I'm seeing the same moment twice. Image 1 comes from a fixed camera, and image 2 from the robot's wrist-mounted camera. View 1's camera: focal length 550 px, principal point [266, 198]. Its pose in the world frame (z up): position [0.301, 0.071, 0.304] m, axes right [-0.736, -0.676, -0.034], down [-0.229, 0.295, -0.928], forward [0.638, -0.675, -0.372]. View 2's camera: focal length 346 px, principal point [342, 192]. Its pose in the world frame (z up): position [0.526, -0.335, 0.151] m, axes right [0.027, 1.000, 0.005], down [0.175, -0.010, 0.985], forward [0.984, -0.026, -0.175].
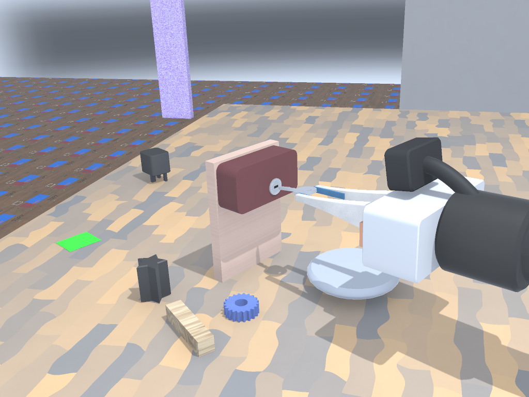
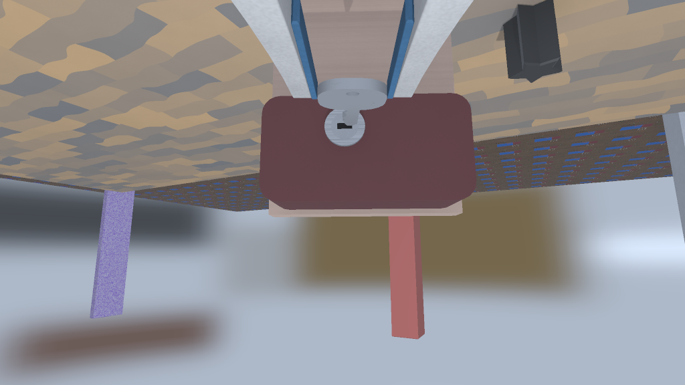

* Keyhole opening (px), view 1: [276, 186]
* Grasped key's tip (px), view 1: [279, 187]
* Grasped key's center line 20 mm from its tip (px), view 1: [293, 189]
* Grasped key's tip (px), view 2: [349, 122]
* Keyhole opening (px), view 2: [344, 125]
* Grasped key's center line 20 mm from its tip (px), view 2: [350, 109]
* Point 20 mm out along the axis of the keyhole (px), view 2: [343, 107]
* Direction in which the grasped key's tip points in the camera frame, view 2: [0.00, 0.04, 1.00]
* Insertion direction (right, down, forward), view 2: [0.03, 0.17, 0.98]
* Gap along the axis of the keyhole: 6.6 mm
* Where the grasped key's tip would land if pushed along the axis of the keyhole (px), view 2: [349, 128]
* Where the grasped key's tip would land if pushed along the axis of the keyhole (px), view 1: [274, 186]

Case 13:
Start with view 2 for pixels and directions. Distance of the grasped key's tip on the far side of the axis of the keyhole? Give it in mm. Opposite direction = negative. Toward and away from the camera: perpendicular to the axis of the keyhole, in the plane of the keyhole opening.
-1.3

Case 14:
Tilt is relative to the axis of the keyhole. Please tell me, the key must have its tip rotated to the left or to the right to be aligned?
To the right.

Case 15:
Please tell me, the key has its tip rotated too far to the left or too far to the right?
Too far to the left.

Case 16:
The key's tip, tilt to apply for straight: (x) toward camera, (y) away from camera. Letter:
x

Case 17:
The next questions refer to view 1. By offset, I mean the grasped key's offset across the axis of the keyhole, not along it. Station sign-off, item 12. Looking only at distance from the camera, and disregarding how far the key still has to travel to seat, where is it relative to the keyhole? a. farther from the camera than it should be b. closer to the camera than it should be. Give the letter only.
b

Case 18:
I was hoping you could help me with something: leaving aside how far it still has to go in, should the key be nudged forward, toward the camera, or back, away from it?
back
